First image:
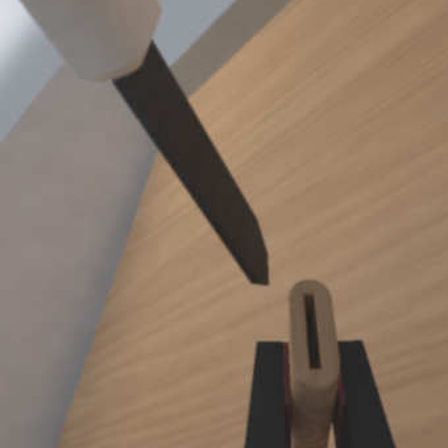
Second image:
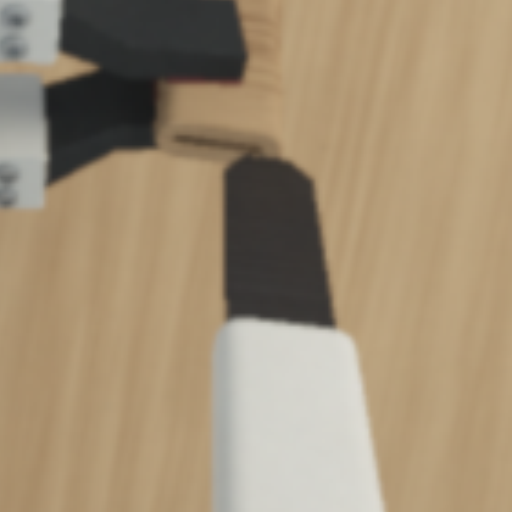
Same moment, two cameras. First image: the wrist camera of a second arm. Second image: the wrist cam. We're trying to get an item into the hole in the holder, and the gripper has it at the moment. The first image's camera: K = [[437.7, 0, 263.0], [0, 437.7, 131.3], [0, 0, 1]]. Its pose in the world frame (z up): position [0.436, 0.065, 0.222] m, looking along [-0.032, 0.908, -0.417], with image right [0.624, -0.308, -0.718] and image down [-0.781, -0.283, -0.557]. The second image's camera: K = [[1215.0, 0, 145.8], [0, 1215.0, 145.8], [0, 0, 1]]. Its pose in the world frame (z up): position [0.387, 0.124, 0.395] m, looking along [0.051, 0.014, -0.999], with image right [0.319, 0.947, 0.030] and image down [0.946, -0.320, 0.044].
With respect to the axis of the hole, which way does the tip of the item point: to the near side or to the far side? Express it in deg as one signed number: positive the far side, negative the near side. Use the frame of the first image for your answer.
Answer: 2
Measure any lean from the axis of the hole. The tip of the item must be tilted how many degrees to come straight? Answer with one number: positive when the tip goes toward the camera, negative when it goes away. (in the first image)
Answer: +2°
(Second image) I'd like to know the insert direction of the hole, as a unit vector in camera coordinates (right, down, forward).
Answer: [0.07, -0.72, 0.69]
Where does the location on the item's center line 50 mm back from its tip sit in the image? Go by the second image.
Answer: (278,306)
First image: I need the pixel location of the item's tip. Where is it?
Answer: (267,269)
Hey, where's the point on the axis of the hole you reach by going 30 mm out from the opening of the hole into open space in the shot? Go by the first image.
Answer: (317,246)
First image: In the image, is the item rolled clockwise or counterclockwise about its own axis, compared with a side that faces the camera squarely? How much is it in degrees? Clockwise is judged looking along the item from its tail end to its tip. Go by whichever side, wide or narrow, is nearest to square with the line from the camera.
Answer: Clockwise, 25 degrees
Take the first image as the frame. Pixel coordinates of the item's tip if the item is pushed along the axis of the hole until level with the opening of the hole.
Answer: (268,297)
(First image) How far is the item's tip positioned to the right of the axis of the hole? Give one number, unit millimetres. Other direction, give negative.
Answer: -10.7
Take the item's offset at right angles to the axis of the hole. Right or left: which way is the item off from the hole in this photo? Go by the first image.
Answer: It's off to the left.
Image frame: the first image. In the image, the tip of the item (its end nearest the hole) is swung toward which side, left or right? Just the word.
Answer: right
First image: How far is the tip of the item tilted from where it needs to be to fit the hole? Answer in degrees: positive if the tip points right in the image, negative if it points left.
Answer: +19°
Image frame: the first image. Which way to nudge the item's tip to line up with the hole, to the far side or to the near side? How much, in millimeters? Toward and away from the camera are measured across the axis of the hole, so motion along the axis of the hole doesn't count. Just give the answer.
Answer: Near side, 7.7 mm
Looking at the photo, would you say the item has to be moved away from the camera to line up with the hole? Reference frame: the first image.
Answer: No
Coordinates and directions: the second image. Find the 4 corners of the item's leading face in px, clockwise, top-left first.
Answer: (244,153), (288,159), (288,162), (244,157)
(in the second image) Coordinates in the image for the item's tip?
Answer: (266,158)
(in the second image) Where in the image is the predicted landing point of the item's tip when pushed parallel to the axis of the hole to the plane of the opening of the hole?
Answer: (266,116)
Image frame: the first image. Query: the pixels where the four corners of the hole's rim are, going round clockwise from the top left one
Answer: (303,293), (314,293), (321,368), (309,368)
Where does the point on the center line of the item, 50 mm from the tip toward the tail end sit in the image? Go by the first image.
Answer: (163,104)
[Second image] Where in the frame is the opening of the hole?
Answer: (217,145)
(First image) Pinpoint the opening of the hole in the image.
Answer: (312,328)
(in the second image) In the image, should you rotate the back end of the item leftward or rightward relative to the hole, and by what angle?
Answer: Leftward, 2°
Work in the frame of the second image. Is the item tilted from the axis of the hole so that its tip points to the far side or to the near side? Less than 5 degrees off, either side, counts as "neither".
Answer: Far side
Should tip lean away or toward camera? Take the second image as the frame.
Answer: toward
